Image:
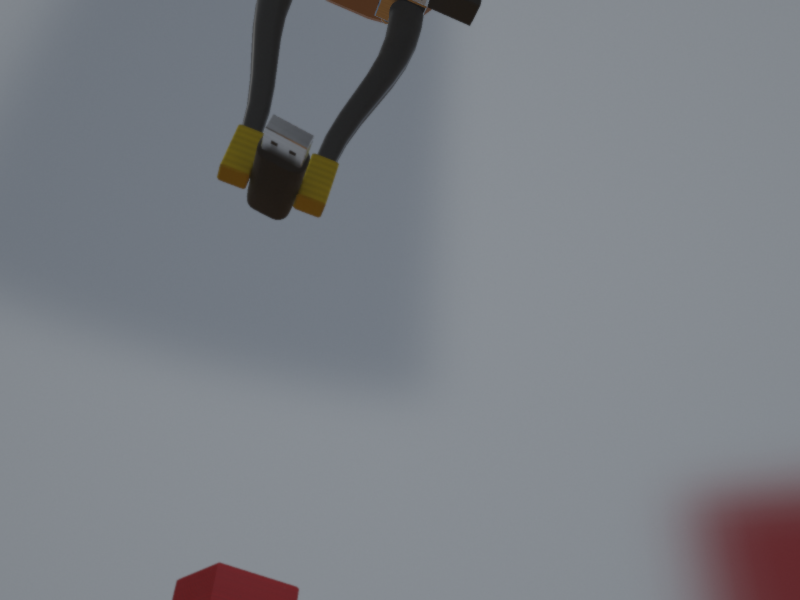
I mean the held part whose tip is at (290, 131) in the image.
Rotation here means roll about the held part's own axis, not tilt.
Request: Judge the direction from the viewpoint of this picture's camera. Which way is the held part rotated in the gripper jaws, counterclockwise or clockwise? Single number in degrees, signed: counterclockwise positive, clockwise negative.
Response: -7
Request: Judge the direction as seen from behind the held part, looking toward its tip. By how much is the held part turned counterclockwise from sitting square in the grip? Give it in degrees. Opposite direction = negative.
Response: +7
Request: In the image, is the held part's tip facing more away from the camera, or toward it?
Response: toward
